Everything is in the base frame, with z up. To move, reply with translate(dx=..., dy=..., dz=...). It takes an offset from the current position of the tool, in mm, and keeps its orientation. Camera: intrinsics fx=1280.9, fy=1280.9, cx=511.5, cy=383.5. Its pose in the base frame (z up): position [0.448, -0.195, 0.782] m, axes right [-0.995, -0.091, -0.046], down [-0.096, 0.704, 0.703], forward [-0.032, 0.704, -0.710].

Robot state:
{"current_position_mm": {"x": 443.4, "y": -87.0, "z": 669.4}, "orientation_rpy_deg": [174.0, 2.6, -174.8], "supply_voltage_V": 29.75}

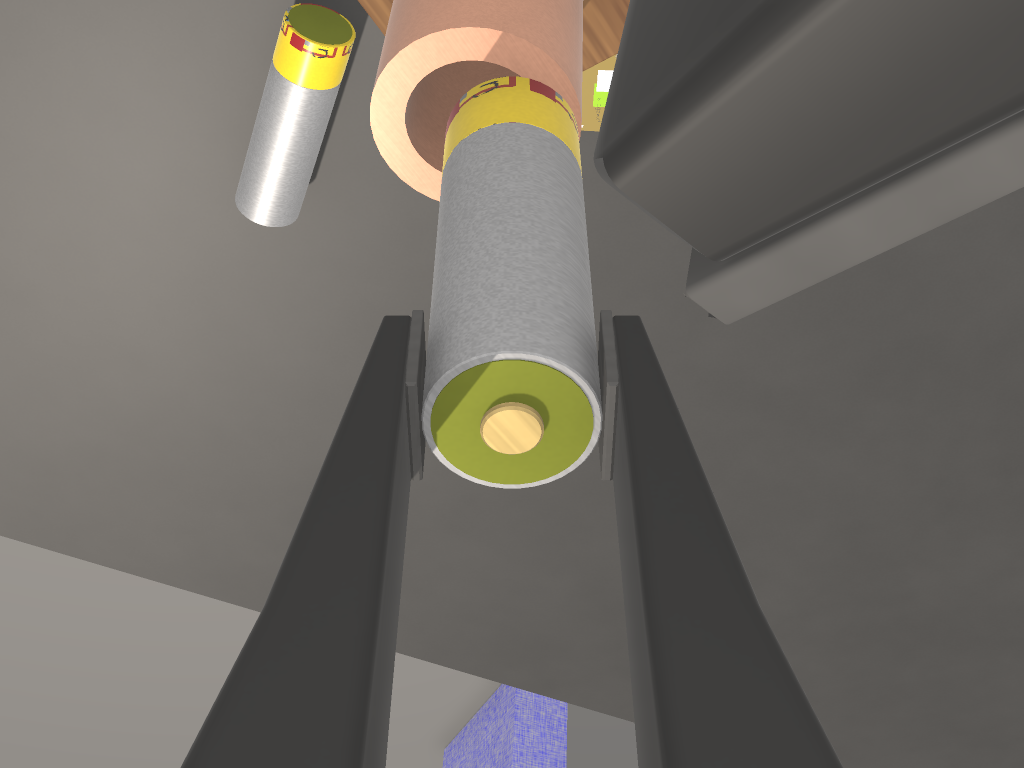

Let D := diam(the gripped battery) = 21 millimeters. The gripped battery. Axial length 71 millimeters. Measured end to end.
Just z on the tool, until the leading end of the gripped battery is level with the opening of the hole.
translate(dx=0.0, dy=0.0, dz=-1.2)
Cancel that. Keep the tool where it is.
translate(dx=0.0, dy=0.0, dz=0.0)
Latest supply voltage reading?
29.75 V
